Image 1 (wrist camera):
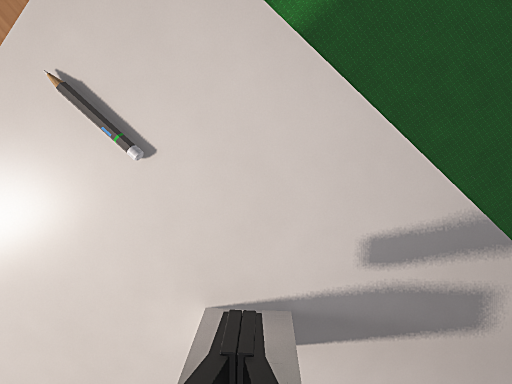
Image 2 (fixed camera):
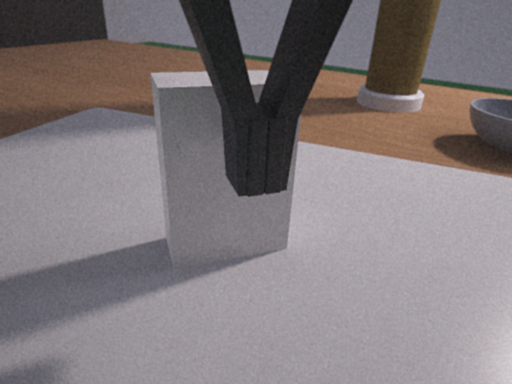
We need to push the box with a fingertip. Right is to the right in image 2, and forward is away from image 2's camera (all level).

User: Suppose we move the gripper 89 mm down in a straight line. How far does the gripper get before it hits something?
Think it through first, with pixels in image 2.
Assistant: Path of the gripper's tip: [255, 182] to [248, 330]
Height above the table: 65 mm to -23 mm
After 66 mm, a finger hits the table at [243, 317].
Answer: About 66 mm
